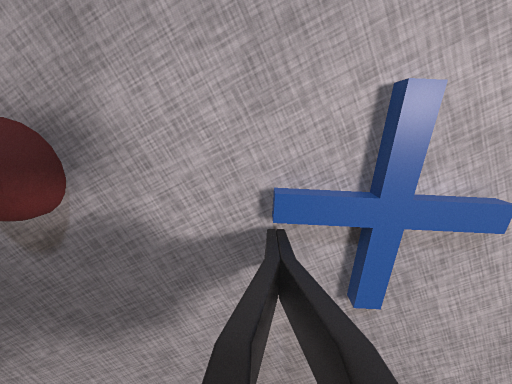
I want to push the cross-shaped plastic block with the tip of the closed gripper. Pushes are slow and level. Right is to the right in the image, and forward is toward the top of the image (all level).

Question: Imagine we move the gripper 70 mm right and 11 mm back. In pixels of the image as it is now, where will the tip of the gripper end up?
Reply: (392, 264)

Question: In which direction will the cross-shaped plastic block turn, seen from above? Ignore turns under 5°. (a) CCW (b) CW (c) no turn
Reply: a
